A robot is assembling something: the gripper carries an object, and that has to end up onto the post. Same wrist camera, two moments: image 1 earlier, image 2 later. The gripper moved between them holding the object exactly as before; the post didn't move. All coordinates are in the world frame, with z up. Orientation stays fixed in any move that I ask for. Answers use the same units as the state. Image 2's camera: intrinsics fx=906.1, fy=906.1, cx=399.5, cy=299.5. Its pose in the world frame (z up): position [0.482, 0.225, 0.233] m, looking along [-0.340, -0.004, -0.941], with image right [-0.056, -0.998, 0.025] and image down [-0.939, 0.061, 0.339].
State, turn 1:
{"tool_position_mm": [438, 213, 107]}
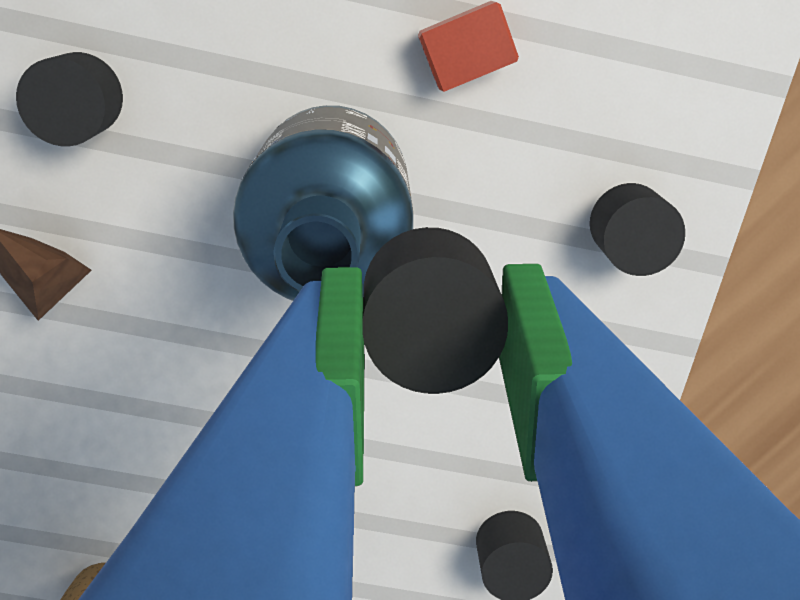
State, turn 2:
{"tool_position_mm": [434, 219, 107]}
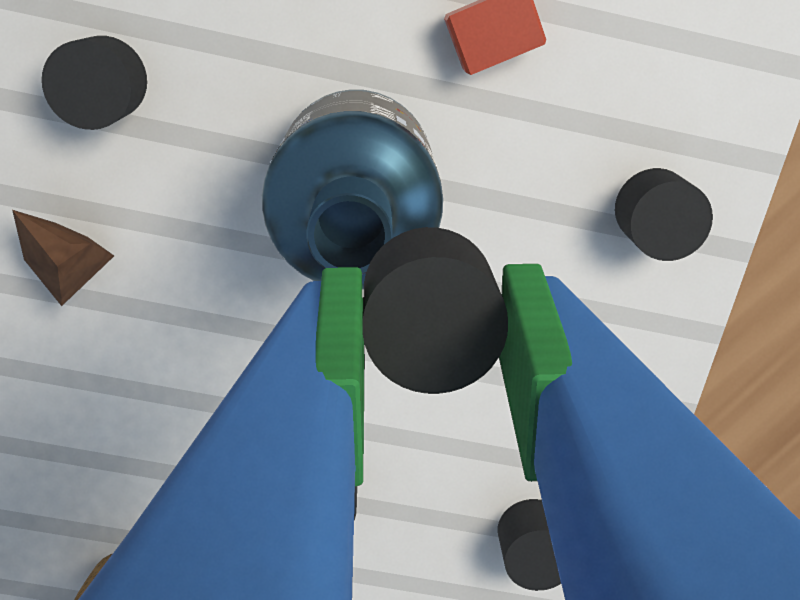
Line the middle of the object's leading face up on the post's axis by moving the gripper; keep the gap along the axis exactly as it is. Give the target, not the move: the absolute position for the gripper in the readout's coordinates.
[434, 232, 107]
